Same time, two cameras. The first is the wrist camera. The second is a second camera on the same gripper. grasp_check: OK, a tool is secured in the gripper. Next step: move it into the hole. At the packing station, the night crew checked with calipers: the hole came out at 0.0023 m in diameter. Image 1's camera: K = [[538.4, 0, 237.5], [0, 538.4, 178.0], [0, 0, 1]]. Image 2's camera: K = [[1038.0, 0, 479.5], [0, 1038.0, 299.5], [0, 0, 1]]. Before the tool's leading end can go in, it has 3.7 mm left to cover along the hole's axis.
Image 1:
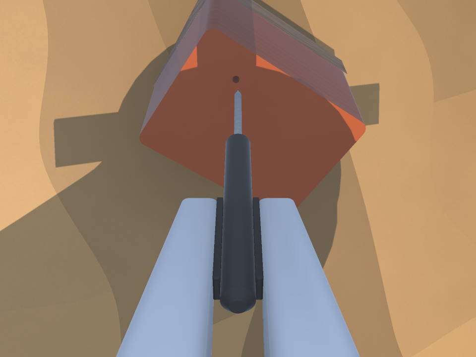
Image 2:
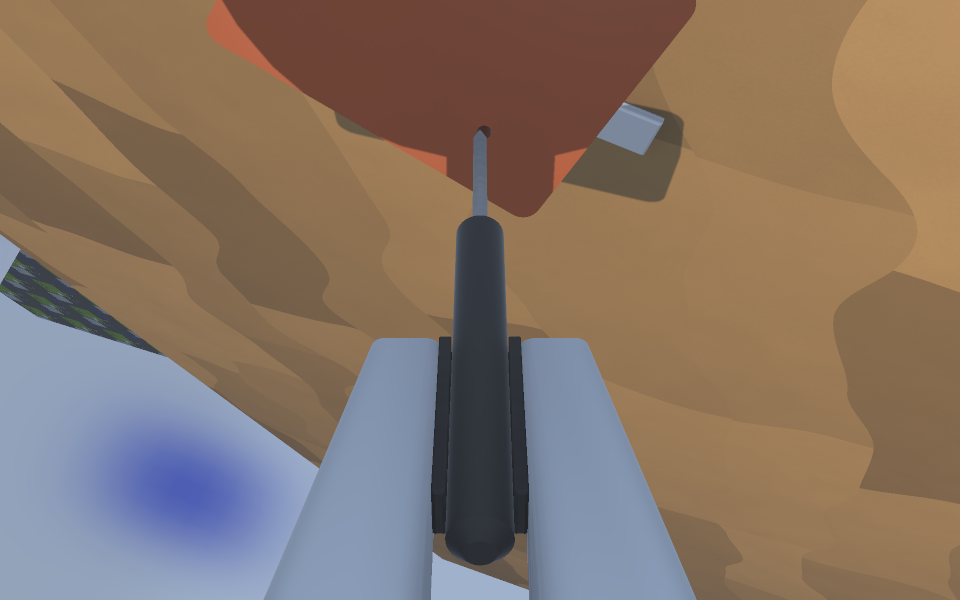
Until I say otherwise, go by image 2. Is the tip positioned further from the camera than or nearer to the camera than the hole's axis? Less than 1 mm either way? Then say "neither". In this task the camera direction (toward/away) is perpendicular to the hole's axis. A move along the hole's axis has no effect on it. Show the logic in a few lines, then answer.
Image 2: tip at [480, 130], hole at [483, 132]
Image 1: tip at [237, 90], hole at [235, 79]
Let g be the gap along the axis, d the offset away from image 2's camera, and s the offset to the right in image 2
s ≈ -0.6 mm
In image 2 it looks -0.2 mm out along the axis: 0.43 g + 0.9 d = -0.2
In image 1 it looks 3.3 mm out along the axis: 0.4 g - 0.92 d + 0.01 s = 3.3
Solving: g = 3.7 mm, d = -2.0 mm
So: Nearer

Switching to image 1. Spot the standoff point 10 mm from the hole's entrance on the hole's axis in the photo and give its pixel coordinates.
[235, 93]

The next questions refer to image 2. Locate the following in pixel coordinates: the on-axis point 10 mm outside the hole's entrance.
[484, 161]

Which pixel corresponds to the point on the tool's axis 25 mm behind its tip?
[480, 211]

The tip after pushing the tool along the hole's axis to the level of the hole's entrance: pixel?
[480, 120]

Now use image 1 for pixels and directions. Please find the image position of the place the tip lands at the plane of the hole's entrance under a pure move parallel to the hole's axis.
[237, 85]
